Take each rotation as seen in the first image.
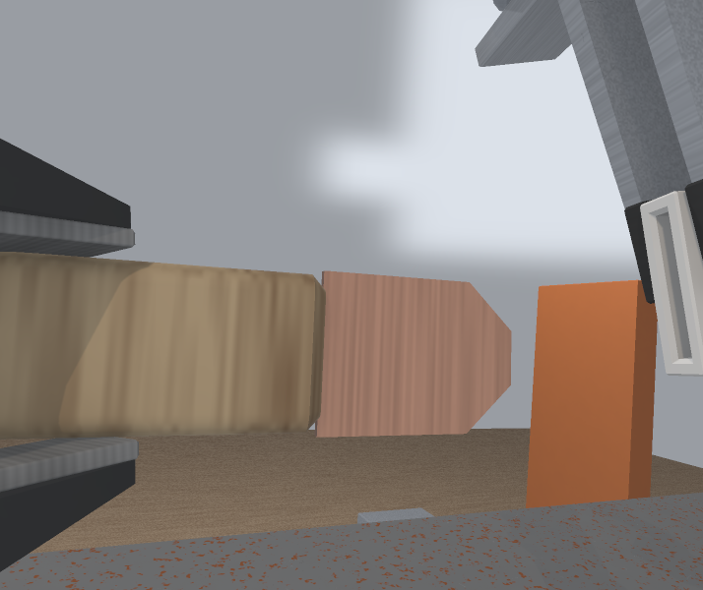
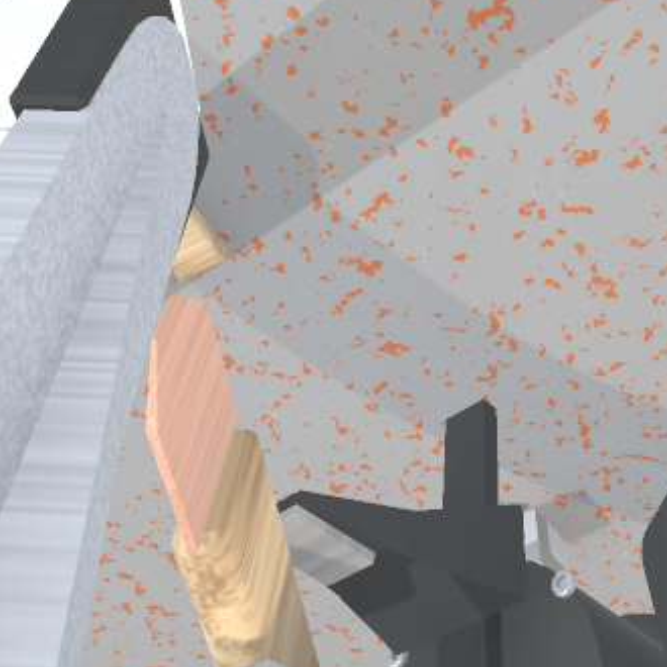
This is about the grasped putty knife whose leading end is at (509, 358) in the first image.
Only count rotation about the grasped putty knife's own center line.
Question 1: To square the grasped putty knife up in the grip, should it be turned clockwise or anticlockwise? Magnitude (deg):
1° anticlockwise
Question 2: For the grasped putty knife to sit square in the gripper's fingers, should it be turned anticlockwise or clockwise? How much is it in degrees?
1° anticlockwise
